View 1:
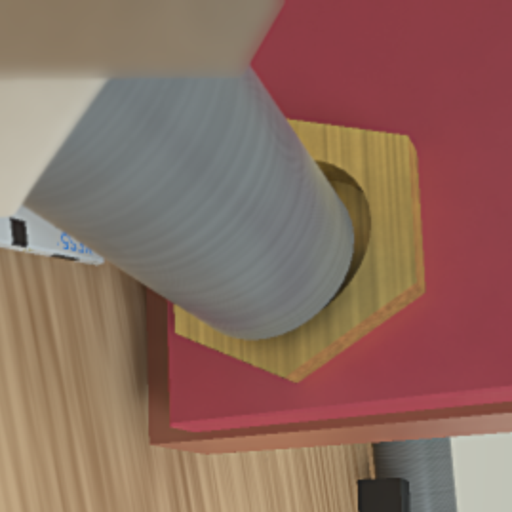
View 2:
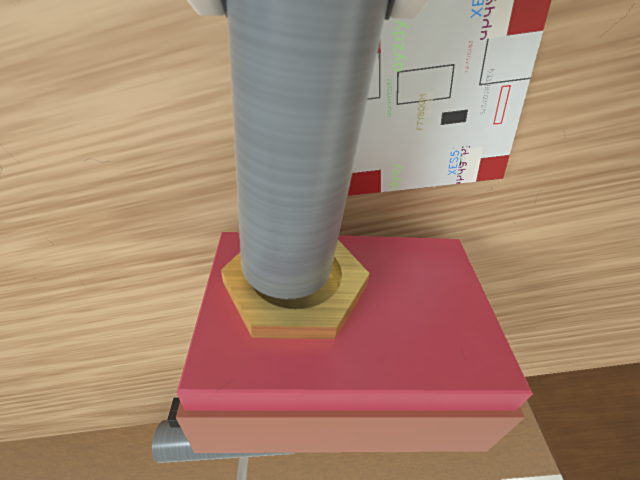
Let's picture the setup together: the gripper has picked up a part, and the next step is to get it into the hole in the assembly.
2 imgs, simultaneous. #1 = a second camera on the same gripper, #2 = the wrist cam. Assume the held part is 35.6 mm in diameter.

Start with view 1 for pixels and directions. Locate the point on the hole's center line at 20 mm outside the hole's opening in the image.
(240, 213)
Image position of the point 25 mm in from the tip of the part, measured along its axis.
(215, 212)
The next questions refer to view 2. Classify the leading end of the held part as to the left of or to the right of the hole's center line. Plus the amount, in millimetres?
3.6 mm left
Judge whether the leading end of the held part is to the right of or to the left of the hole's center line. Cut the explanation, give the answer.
Left
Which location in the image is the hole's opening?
(296, 271)
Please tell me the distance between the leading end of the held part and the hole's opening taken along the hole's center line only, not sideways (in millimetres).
3.1
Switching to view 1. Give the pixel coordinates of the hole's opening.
(279, 244)
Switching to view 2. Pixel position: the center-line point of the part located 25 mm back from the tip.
(290, 213)
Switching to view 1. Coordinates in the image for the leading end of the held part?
(264, 259)
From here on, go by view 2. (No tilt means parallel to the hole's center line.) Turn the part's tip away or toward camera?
toward
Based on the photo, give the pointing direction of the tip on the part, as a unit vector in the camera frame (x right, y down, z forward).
[-0.12, 0.72, 0.69]
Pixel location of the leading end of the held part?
(287, 262)
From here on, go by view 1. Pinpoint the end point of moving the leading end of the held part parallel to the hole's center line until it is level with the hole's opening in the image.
(270, 263)
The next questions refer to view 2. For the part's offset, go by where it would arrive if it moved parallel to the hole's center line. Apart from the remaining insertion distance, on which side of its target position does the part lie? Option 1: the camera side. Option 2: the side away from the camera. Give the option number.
2
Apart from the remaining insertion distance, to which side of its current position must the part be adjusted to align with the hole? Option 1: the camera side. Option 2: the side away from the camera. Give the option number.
1
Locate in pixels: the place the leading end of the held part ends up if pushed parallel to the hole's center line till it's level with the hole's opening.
(287, 267)
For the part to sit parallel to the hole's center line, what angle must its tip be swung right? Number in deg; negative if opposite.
3
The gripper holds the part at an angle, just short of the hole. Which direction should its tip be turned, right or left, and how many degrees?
Right, 3 degrees
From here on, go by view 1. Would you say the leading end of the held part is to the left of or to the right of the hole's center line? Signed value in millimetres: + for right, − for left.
-2.1
